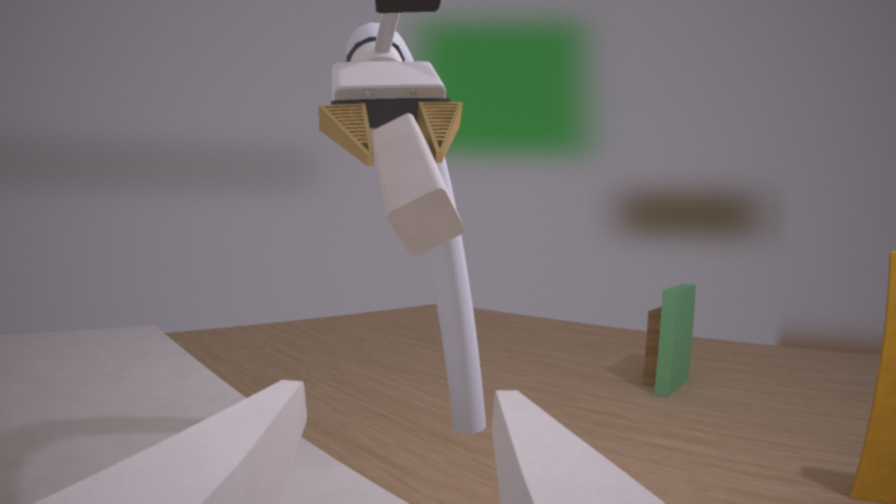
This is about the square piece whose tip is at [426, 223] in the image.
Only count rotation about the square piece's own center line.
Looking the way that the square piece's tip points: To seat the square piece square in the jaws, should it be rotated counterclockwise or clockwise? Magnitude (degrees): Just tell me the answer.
counterclockwise, 28°
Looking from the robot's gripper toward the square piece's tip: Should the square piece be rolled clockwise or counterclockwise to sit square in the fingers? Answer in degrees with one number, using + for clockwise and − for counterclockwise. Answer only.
-28
